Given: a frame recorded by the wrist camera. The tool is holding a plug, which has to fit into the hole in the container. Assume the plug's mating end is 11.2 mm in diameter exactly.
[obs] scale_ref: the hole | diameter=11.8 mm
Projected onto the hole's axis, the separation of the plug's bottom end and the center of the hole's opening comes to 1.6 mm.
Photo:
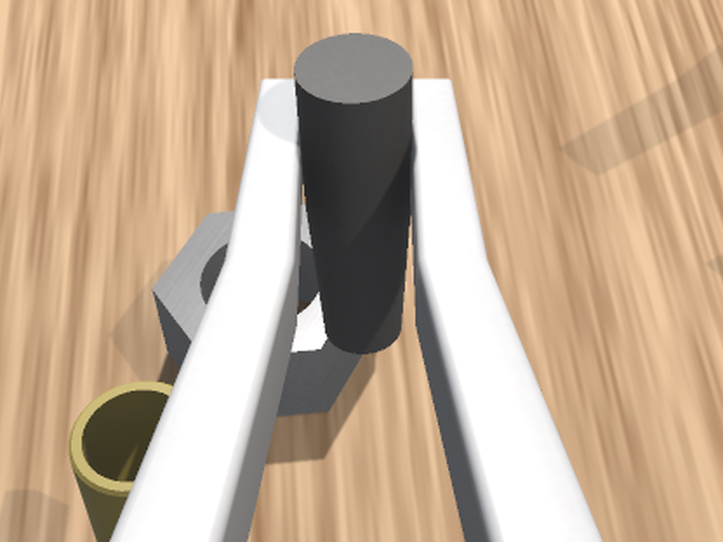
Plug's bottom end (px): (363, 326)
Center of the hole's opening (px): (135, 434)
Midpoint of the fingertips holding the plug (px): (356, 115)
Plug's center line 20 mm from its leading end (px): (357, 189)
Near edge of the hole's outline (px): (141, 480)
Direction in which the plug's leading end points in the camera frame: [0.03, 0.82, 0.57]
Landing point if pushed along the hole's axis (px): (364, 334)
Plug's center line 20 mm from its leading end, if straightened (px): (349, 204)
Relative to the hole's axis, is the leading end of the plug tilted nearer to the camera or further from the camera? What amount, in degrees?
Nearer, 6°
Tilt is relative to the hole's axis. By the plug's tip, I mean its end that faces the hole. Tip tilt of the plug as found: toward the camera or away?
As found, the tip is tilted 6° toward the camera.
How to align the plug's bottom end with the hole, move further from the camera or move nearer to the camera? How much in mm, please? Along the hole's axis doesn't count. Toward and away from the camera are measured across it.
Nearer, 7 mm
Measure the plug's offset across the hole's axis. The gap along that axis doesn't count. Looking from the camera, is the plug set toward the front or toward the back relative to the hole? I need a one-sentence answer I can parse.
It is set toward the back.
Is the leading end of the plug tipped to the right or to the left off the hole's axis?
Left
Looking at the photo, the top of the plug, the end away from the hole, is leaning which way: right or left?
right
